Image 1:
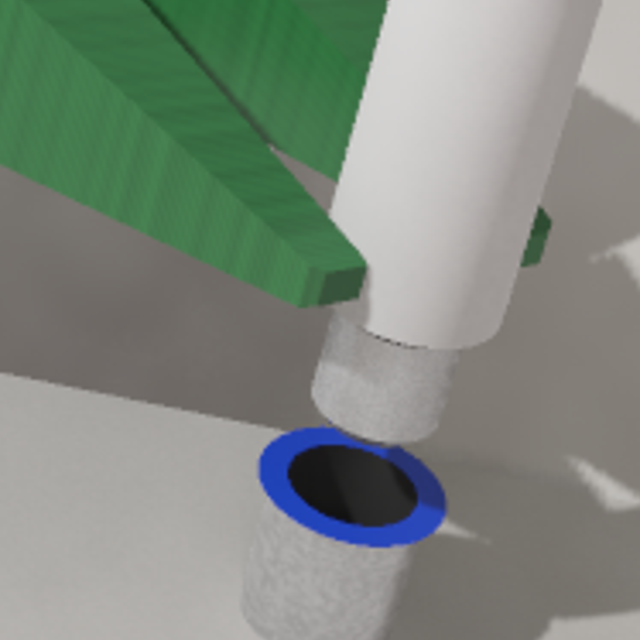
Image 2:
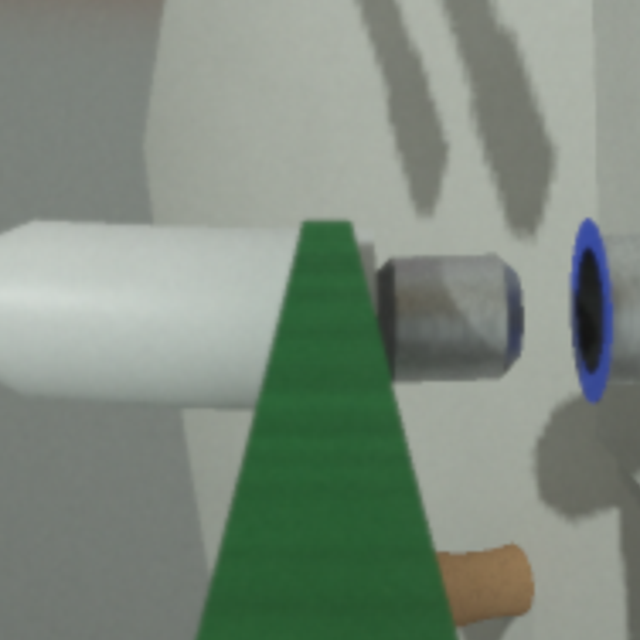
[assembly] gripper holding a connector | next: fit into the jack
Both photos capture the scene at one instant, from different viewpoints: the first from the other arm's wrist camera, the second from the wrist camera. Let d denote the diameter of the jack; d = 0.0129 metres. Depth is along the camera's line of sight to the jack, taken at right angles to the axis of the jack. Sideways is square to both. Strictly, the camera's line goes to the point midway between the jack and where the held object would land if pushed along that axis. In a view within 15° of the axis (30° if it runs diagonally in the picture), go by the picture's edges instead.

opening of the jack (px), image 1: (352, 485)
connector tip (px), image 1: (370, 420)
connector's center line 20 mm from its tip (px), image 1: (424, 238)
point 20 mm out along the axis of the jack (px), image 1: (405, 307)
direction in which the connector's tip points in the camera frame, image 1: [-0.27, 0.91, 0.32]
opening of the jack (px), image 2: (589, 310)
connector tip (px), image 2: (516, 316)
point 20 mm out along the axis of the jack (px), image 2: (387, 318)
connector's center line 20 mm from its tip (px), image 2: (310, 319)
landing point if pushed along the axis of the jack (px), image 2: (590, 312)
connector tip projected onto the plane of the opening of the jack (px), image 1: (351, 484)
